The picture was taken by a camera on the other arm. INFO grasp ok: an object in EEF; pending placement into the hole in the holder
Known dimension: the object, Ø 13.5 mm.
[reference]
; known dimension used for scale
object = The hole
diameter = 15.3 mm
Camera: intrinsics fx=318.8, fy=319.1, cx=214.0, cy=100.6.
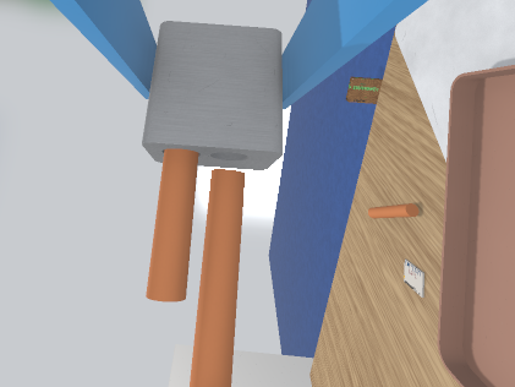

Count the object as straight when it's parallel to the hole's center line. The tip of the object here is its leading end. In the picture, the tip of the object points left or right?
right

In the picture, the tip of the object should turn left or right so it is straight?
left

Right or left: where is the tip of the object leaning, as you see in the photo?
right
